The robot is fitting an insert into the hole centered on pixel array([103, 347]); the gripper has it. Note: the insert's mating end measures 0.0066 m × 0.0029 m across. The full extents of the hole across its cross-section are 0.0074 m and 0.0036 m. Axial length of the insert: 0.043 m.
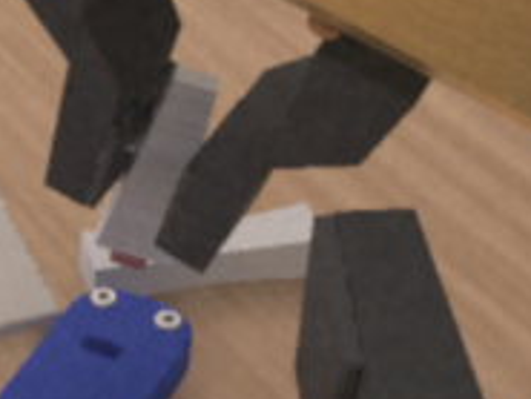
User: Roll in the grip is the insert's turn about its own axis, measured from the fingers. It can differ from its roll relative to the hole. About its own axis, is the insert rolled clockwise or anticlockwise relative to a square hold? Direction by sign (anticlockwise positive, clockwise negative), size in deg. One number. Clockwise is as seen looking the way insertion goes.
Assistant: 20
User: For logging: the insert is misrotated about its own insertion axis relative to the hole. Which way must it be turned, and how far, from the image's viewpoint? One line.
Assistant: clockwise 20 degrees
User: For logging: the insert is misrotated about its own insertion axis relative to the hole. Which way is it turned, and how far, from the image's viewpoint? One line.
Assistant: counterclockwise 20 degrees
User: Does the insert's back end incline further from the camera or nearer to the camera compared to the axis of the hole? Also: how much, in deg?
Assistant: 6 degrees nearer
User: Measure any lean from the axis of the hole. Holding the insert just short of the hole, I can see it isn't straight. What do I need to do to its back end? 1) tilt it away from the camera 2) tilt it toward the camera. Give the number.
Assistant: 1
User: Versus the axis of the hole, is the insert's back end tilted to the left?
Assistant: no
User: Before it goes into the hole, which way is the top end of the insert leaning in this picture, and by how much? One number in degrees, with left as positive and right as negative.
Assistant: -13°
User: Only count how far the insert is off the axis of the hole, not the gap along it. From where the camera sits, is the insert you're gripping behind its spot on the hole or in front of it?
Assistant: Behind
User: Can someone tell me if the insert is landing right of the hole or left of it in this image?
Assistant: It's landing right of it.
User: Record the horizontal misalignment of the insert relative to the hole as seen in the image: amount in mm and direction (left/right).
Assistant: 3.6 mm right
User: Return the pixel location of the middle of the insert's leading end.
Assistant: [126, 261]
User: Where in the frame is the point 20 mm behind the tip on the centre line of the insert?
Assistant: [157, 181]
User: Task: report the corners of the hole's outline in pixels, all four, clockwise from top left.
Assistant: [89, 334], [125, 347], [116, 360], [80, 346]
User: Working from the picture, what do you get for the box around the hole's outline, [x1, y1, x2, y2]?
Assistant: [80, 334, 125, 360]
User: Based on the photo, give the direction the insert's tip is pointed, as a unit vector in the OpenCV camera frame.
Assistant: [-0.25, 0.65, 0.71]
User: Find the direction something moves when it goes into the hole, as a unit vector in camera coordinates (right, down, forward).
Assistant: [-0.03, 0.76, 0.65]
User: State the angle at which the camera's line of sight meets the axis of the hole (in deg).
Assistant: 47
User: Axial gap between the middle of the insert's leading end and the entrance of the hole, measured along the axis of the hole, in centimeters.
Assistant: 1.35 cm
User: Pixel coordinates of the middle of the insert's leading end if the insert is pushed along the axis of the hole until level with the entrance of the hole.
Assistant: [123, 317]
